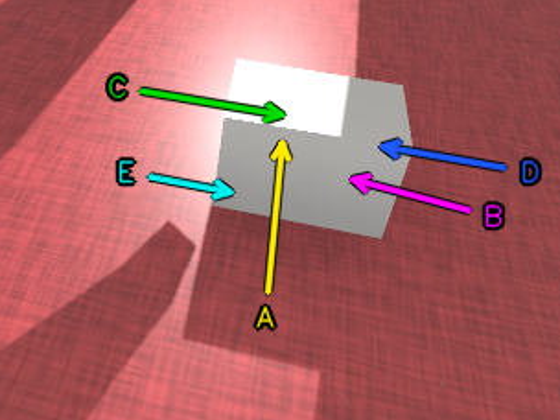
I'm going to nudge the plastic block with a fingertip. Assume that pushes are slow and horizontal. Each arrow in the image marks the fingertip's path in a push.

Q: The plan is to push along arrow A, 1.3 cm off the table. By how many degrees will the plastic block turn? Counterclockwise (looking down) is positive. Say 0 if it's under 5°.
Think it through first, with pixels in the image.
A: The push goes from (268, 291) to (282, 143).
In the image, it goes mostly up.
The center of mass is at (306, 145). Projected to the push's height, it's at (303, 158).
The push's line passes left of the center of mass.
Pushing up, left of the center of mass, turns it clockwise.
Answer: -58
